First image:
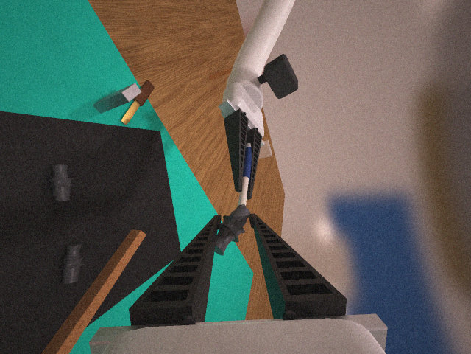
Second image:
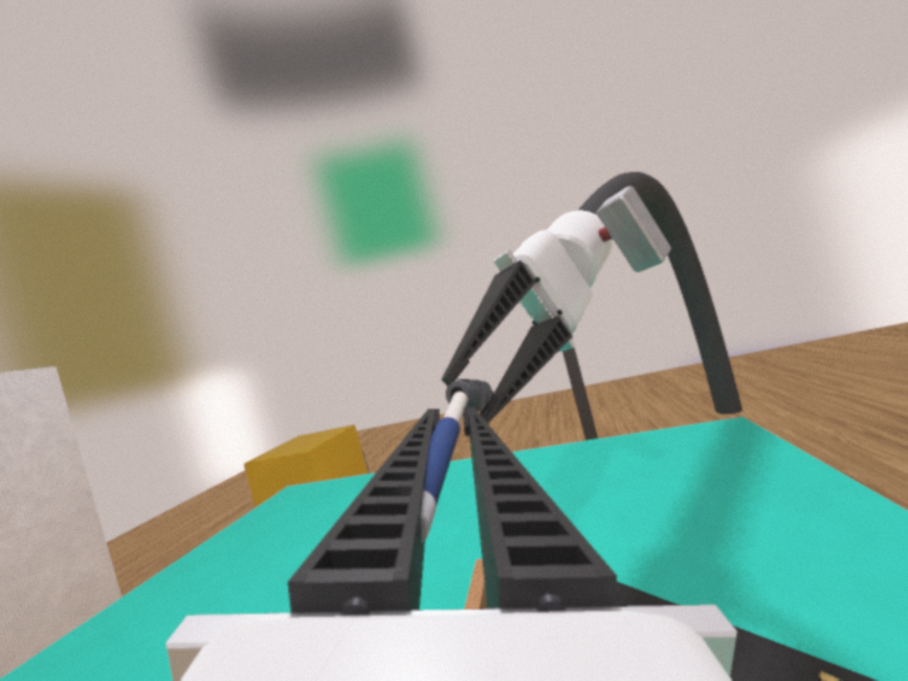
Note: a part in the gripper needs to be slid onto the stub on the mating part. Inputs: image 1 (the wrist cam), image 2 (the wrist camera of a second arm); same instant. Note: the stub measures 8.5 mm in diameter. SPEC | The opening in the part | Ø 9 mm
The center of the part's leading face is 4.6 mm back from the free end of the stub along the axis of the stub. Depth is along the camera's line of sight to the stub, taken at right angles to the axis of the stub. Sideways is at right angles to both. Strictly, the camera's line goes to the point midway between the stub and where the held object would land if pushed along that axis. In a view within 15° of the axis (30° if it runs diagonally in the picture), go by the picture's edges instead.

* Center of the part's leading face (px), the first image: (244, 210)
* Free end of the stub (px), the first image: (241, 205)
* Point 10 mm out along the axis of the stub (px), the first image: (240, 213)
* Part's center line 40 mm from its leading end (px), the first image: (221, 240)
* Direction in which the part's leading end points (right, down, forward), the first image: [0.54, -0.59, 0.60]
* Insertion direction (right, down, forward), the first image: [0.13, -0.71, 0.70]
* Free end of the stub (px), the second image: (460, 399)
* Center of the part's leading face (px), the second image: (456, 393)
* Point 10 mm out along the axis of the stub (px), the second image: (462, 393)
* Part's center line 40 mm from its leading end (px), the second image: (479, 396)
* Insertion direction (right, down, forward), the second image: [-0.15, 0.17, -0.97]
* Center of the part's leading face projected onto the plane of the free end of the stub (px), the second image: (455, 396)
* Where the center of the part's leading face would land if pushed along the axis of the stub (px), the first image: (244, 206)
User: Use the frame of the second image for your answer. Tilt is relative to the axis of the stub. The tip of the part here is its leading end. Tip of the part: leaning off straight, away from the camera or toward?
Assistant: Toward
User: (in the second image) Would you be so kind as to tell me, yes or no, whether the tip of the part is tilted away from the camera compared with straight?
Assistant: No
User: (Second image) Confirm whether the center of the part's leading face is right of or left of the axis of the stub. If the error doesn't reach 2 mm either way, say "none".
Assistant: Left
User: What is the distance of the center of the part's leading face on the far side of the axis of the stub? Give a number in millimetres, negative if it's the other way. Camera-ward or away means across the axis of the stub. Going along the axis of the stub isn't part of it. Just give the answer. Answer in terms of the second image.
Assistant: -1
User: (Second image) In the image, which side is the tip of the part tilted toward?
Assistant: Left
